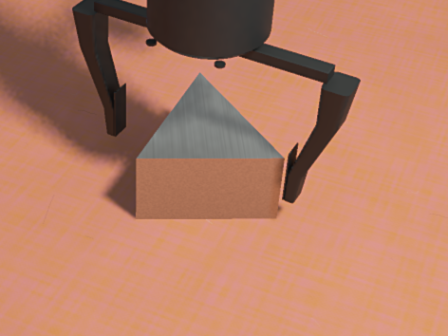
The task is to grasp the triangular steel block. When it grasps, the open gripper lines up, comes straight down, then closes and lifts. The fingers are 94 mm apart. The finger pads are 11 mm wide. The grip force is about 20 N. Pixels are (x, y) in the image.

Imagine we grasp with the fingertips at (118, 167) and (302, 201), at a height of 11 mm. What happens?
It's held firmly, and lifts cleanly.
